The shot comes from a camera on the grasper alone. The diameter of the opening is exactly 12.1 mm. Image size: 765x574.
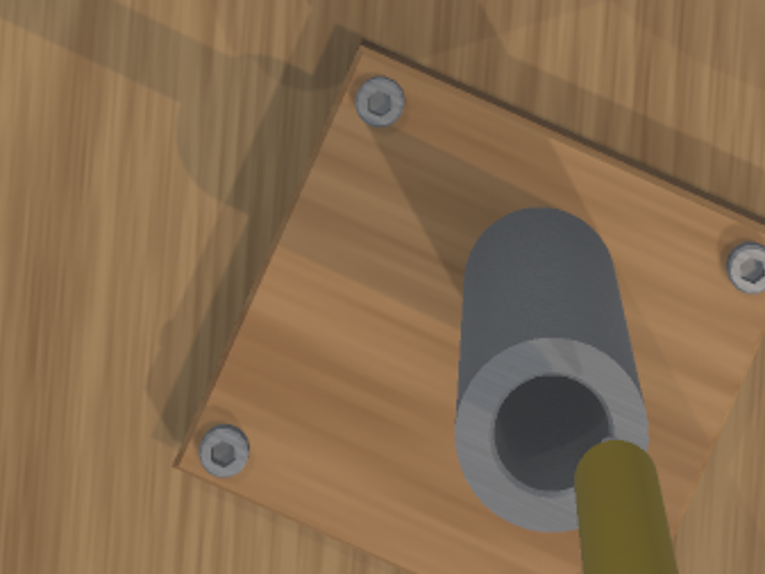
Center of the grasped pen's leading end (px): (609,438)
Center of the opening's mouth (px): (551,435)
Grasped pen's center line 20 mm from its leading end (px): (623,525)
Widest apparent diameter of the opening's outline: 116 px
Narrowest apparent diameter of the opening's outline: 115 px
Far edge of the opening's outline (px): (558,492)
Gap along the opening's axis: 4 mm
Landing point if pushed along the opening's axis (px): (607,424)
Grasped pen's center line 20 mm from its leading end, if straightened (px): (623,524)
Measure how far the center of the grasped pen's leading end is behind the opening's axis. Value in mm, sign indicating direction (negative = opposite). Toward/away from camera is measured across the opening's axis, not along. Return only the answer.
0
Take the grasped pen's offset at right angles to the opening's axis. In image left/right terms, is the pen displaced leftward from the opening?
No
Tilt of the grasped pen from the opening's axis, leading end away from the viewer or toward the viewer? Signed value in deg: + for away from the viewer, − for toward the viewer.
0
